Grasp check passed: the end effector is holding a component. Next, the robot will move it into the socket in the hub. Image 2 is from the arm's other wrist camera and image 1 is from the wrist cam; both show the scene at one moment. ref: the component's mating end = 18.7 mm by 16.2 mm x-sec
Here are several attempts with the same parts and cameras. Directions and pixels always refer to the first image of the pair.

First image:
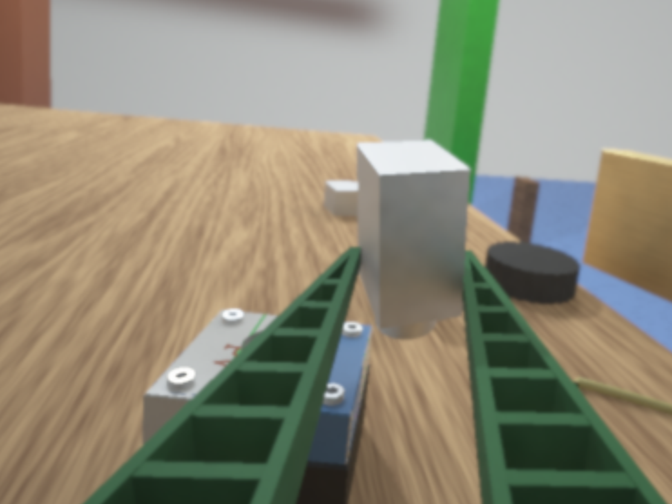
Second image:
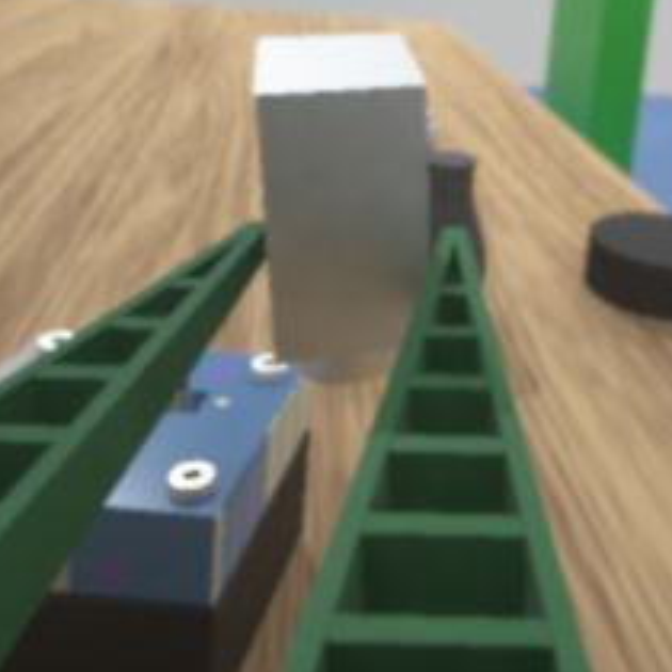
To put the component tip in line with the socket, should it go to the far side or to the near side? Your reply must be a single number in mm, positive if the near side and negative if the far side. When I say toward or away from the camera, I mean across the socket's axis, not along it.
-5
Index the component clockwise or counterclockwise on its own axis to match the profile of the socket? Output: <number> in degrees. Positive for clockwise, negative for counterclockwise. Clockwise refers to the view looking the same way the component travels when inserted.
18
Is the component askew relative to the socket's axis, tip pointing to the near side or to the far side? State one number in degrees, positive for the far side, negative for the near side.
6
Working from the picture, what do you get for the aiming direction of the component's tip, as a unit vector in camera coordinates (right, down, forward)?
[-0.03, 0.96, 0.28]

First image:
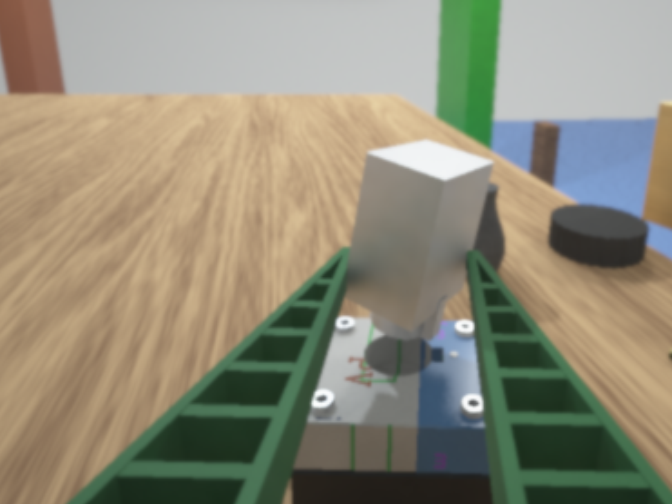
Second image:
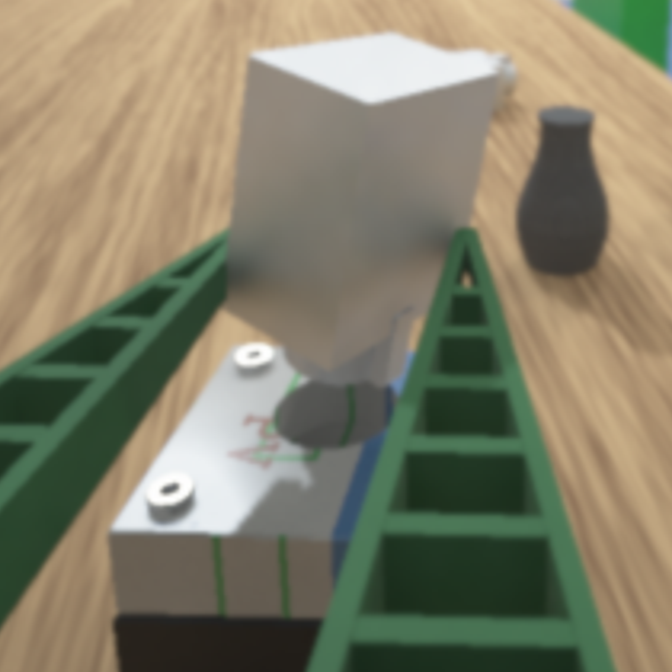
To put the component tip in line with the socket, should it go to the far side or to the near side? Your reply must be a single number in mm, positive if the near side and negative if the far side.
2
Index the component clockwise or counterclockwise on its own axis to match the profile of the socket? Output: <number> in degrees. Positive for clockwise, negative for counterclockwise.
-28
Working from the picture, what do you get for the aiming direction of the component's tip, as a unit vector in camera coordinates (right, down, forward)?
[-0.20, 0.94, 0.26]
